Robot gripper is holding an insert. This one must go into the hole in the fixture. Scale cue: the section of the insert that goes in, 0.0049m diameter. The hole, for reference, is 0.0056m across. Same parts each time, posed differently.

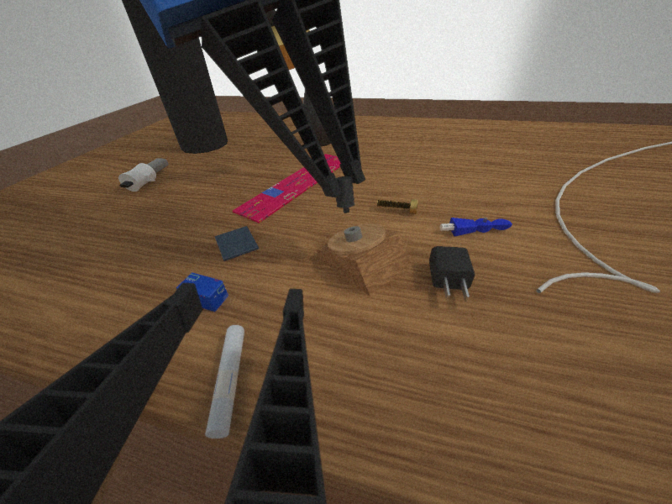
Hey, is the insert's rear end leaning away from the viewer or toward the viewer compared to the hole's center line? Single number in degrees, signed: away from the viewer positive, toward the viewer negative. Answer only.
0
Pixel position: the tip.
[346, 212]

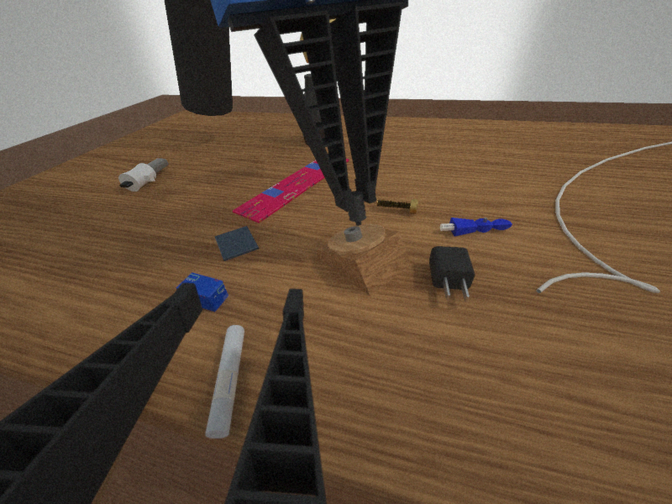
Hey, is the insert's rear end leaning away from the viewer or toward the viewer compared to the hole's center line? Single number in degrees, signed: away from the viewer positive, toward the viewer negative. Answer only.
-5
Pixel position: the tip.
[358, 224]

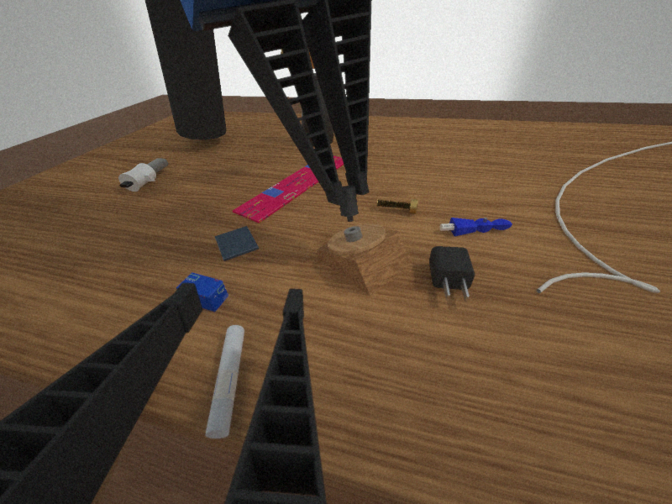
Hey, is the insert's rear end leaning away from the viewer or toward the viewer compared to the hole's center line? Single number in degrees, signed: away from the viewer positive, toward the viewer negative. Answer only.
+4
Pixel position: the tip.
[350, 221]

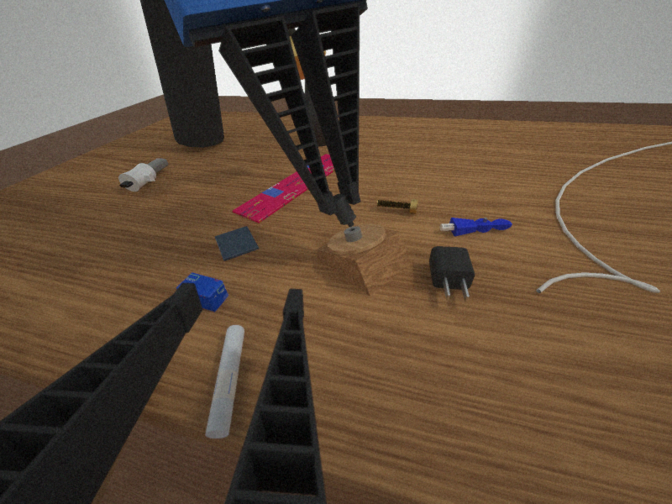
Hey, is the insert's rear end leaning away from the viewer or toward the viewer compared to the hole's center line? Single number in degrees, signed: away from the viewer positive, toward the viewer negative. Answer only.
-6
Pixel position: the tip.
[351, 225]

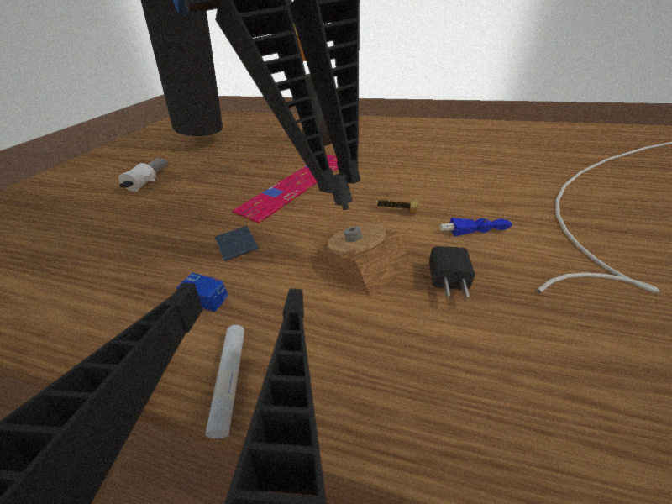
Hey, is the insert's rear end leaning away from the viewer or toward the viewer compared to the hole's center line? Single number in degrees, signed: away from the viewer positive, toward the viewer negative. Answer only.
0
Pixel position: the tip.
[346, 209]

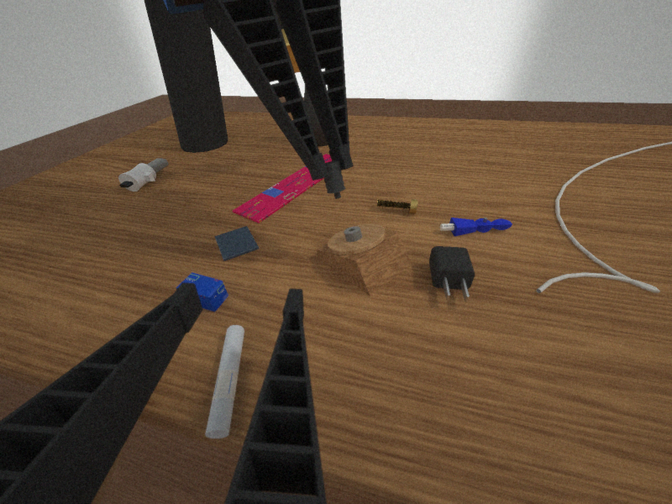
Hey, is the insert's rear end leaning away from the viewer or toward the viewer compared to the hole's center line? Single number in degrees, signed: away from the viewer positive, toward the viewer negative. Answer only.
+1
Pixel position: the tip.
[338, 197]

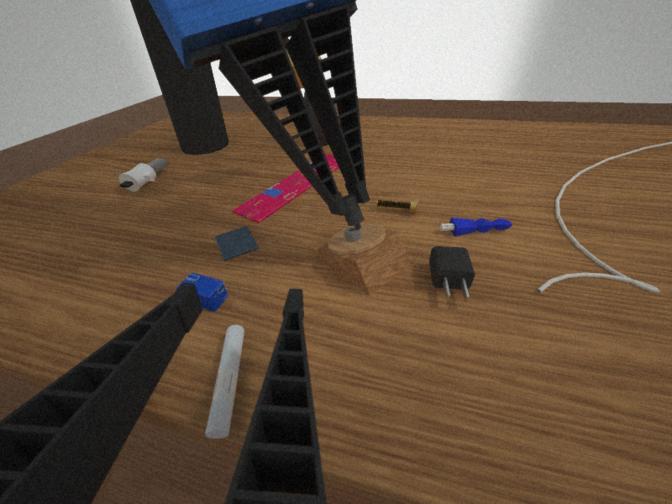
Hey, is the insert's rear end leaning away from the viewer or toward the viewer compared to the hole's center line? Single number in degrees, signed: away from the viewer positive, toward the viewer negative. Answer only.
+2
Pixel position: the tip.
[358, 228]
